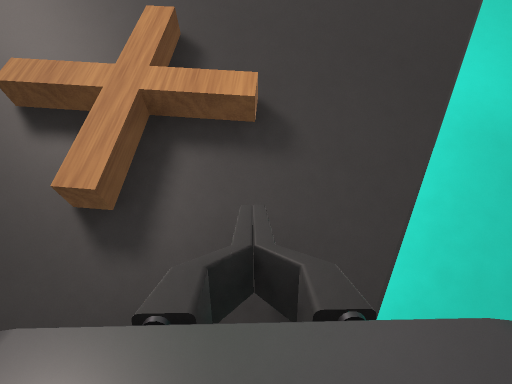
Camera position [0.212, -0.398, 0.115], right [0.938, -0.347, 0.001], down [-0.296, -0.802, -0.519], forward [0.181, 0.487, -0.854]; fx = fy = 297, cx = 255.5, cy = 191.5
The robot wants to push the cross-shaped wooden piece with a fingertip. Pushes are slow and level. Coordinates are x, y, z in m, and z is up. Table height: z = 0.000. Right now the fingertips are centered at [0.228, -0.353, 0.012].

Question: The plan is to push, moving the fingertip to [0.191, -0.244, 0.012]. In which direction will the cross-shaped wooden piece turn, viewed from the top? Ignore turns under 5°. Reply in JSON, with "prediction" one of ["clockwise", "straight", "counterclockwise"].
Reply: {"prediction": "straight"}

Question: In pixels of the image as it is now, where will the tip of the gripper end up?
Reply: [119, 74]
